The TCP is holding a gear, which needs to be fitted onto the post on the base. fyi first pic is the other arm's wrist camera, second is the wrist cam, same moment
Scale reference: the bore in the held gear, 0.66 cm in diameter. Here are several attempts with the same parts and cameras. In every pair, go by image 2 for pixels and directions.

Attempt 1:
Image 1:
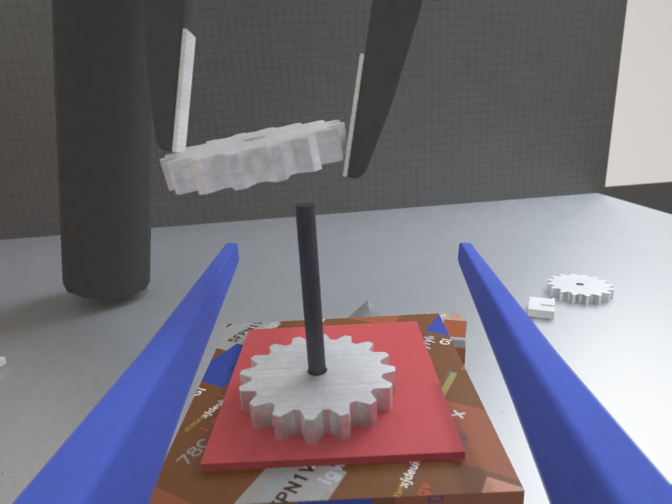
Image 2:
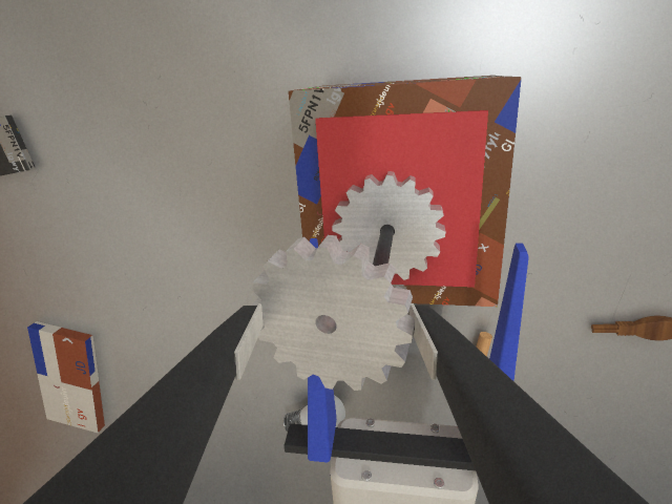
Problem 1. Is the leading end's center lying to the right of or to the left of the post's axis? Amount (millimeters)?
11 mm left
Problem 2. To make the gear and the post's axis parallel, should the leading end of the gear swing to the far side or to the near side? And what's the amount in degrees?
4.7° to the far side
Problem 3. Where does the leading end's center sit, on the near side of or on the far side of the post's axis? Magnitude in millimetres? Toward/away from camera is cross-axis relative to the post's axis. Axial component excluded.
5 mm to the far side
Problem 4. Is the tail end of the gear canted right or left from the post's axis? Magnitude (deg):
6.1° left
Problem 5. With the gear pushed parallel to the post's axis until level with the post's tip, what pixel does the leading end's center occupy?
(340, 291)

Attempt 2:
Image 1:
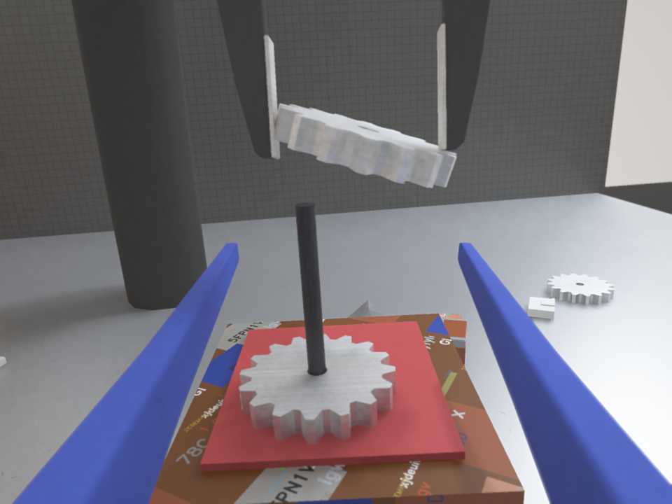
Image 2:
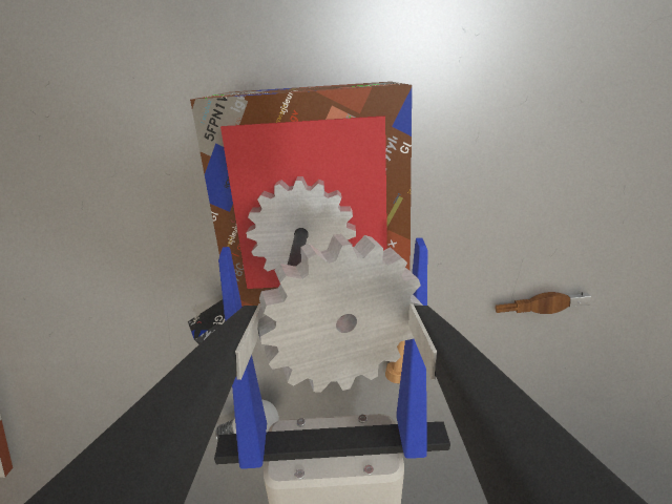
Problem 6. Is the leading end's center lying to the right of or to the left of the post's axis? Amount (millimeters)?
16 mm right
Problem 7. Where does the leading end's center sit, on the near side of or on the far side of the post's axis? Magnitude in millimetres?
3 mm to the near side
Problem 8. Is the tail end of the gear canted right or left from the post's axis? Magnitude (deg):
18.3° right
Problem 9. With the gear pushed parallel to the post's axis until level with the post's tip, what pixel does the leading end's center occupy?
(337, 290)

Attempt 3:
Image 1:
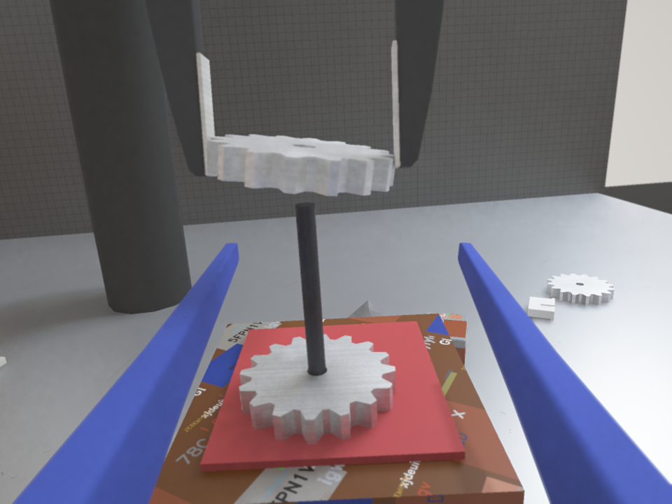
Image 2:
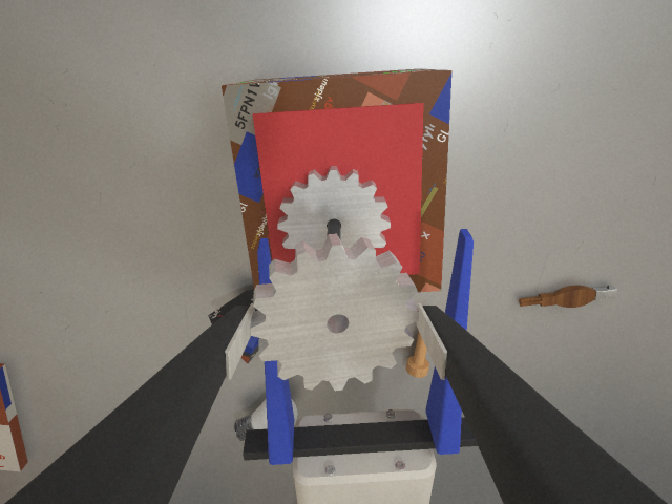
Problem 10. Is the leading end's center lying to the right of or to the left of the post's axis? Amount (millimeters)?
0 mm
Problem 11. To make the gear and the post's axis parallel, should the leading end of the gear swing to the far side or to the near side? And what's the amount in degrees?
0.3° to the near side
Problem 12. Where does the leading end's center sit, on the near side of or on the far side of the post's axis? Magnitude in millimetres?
4 mm to the far side
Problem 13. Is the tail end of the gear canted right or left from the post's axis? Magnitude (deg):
8.5° right
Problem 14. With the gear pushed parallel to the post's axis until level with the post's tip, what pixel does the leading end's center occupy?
(334, 295)

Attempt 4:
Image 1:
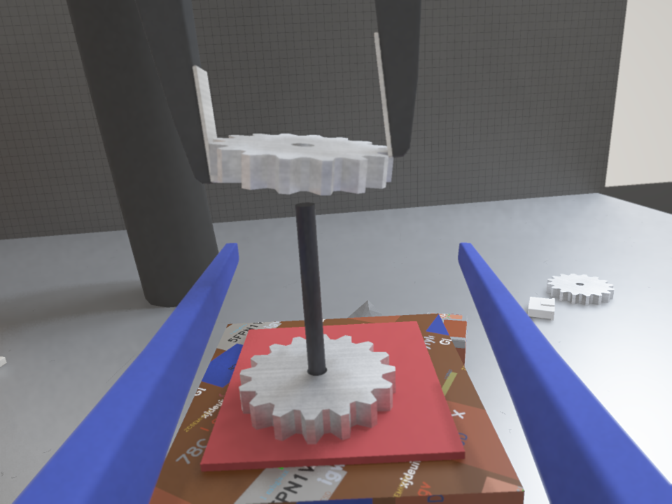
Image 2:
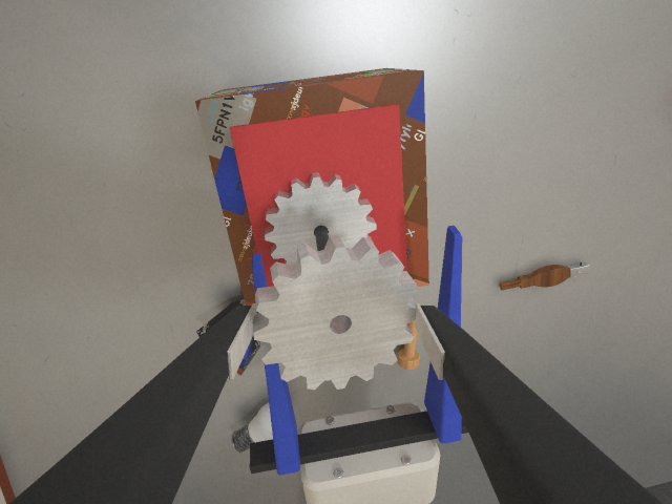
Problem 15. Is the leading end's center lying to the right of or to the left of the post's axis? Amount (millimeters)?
0 mm
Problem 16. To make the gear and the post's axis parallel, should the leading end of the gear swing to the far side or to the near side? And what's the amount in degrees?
2.4° to the far side
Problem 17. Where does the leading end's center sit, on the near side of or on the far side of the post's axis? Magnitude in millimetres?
0 mm
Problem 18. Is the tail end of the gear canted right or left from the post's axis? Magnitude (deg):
6.3° right
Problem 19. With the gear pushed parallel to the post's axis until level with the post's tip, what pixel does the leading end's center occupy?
(332, 294)
